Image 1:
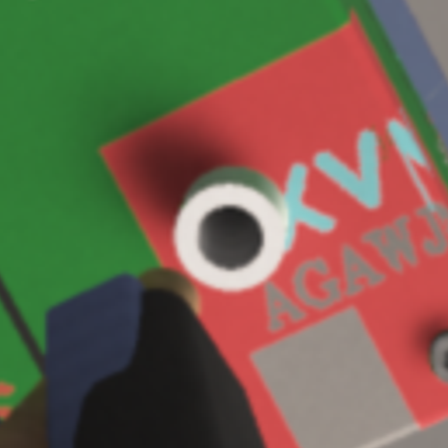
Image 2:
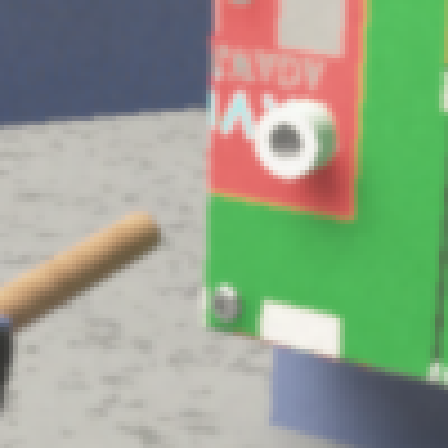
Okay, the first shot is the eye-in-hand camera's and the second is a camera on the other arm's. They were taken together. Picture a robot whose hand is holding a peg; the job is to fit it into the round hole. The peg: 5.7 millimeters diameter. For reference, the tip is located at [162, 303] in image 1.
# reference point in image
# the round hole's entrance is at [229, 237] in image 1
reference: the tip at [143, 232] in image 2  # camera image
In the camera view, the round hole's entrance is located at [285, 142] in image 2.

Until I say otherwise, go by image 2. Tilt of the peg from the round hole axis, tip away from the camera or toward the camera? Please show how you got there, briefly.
If it were straight, the peg would be seen about 38° from end-on
It's seen about 42° from end-on
Its rear end leans 42 - 38 = 4° away from the camera, so its tip points toward the camera
So: Toward
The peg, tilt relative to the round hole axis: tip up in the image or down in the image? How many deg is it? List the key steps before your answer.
Tip at [143, 232]
20 mm back along its center line: [47, 288]
If it were straight, that would be at [48, 268]
The difference has a component of 18.9 px down in the image
At about 8.27 px/mm, that's 18.9 / 8.27 = 2.3 mm
Its rear end leans asin(2.3 / 20) = 7° that way, so its tip points up in the image
So: 7° up
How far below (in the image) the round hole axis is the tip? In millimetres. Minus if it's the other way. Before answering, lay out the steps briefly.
Tip at [143, 232], round hole at [285, 142]
Gap along the axis ≈ 35.8 mm
Pushed straight in, it lands at [283, 180]
Its miss has a component of 34.6 px down in the image
Scale that way ≈ 6.81 px/mm
Offset = 34.6 / 6.81 = 5.1 mm
So: 5.1
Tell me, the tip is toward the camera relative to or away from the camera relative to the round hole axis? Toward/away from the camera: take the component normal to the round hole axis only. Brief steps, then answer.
Image 2: tip at [143, 232], round hole at [285, 142]
Image 1: tip at [162, 303], round hole at [229, 237]
Let g be the gap along the axis, d the offset away from image 2's camera, and s the offset downward in image 2
s ≈ 5.1 mm
In image 2 it looks 21.2 mm out along the axis: 0.54 g + 0.84 d - 0.02 s = 21.2
In image 1 it looks 6.1 mm out along the axis: 0.29 g - 0.88 d - 0.37 s = 6.1
Solving: g = 35.4 mm, d = 2.6 mm
So: Away
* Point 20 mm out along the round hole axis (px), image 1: [213, 304]
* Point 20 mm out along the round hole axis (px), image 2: [211, 167]
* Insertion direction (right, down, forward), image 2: [0.49, -0.17, 0.85]
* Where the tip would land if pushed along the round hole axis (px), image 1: [201, 183]
